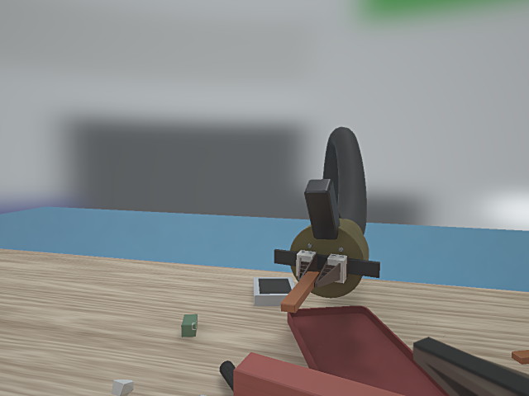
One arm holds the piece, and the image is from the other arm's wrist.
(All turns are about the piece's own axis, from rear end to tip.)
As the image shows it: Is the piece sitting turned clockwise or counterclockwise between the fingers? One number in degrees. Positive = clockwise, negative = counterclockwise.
-4
